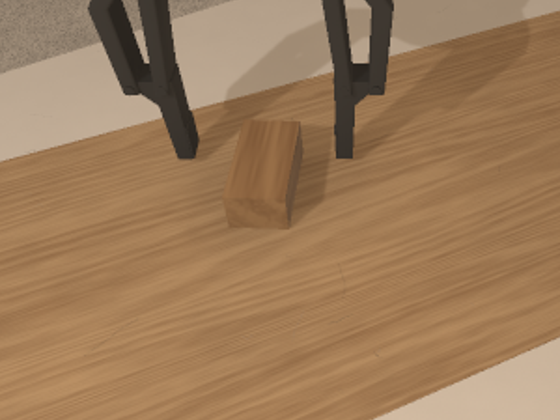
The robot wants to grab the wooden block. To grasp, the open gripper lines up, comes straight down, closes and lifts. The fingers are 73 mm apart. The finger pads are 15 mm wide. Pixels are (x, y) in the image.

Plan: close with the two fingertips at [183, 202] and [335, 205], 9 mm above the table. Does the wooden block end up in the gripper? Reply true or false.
true
